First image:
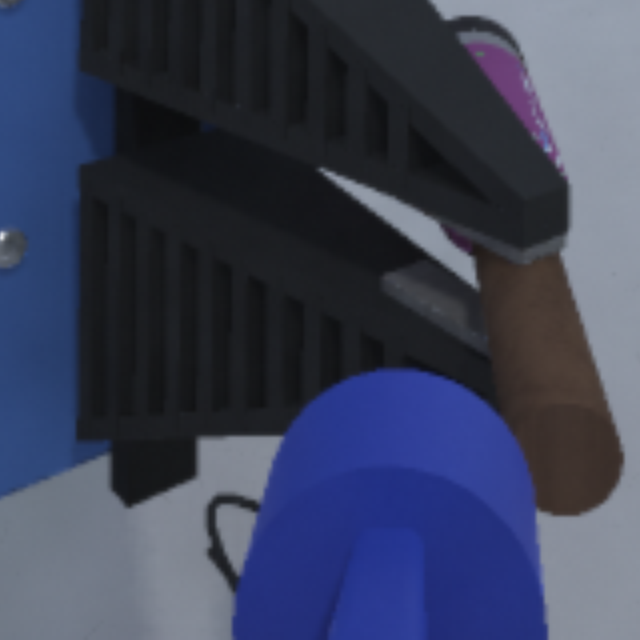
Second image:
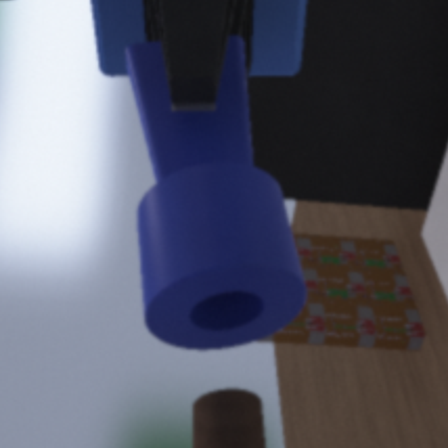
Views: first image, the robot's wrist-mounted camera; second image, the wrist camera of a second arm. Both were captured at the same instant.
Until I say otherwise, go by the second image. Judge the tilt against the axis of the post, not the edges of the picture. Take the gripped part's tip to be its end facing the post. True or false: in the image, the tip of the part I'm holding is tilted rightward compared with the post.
True
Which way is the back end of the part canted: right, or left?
It's canted left.
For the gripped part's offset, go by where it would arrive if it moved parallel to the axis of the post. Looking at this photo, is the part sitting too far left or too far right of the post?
It's sitting too far right.
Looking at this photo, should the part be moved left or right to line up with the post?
It should be moved left.
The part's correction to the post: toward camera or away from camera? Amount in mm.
Away from camera, 12.9 mm.
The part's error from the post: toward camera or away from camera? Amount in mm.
Toward camera, 12.9 mm.
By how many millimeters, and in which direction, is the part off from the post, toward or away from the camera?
12.9 mm toward the camera
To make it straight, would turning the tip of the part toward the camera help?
Yes
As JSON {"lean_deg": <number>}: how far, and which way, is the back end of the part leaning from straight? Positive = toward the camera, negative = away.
{"lean_deg": 4}
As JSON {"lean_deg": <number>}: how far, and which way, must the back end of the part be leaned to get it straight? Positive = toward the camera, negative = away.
{"lean_deg": -4}
